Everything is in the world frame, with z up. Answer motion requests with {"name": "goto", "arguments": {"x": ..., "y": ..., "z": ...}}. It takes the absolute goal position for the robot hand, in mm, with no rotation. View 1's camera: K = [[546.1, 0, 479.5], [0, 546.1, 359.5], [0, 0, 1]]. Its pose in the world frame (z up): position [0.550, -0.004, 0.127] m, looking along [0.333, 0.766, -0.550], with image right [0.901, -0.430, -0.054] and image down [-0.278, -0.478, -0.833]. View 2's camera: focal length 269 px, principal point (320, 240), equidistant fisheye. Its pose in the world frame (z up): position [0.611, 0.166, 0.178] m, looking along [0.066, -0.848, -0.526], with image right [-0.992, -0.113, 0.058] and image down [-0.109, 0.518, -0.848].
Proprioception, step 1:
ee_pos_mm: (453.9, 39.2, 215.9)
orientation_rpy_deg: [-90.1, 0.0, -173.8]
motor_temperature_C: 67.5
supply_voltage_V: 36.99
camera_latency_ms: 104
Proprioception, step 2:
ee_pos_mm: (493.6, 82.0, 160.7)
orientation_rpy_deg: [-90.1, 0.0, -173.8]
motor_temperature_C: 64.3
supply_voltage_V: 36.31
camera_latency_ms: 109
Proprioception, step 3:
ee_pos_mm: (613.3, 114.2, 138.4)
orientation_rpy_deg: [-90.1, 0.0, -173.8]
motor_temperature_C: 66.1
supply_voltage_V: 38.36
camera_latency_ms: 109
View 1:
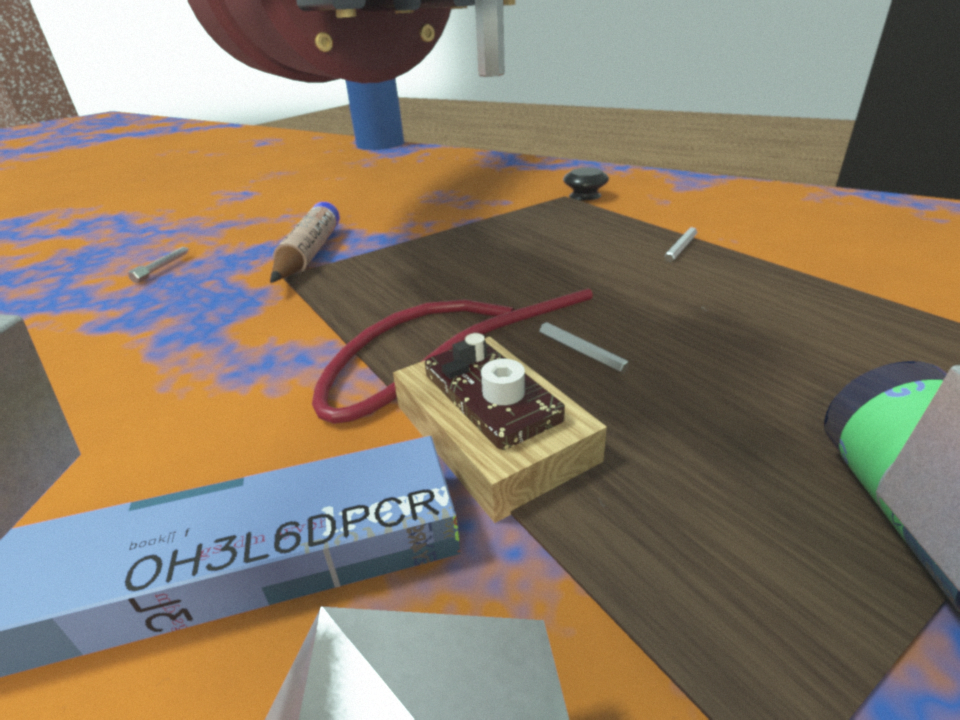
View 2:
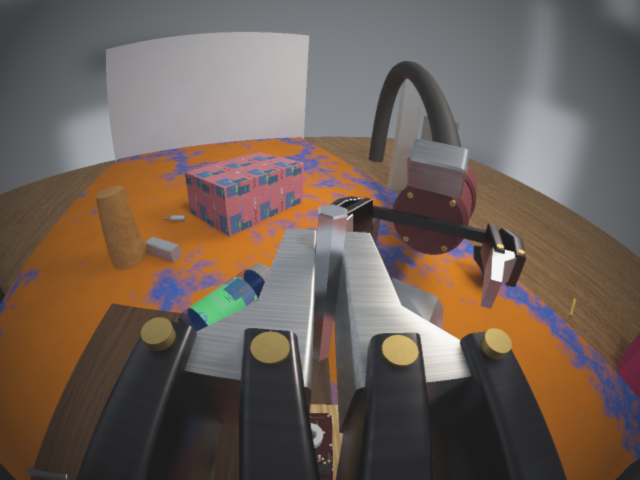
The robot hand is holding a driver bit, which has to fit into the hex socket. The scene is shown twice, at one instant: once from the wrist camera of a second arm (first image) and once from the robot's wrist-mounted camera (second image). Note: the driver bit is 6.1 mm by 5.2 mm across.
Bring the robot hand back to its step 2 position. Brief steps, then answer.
Now at (613.3, 114.2, 138.4)
Move by (-119.7, -32.2, 22.3)
x: 613.3 - 119.7 = 493.6
y: 114.2 - 32.2 = 82.0
z: 138.4 + 22.3 = 160.7
Answer: {"name": "goto", "arguments": {"x": 493.6, "y": 82.0, "z": 160.7}}
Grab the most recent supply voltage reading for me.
38.36 V
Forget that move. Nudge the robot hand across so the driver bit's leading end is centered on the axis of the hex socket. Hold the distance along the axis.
{"name": "goto", "arguments": {"x": 613.4, "y": 114.2, "z": 138.4}}
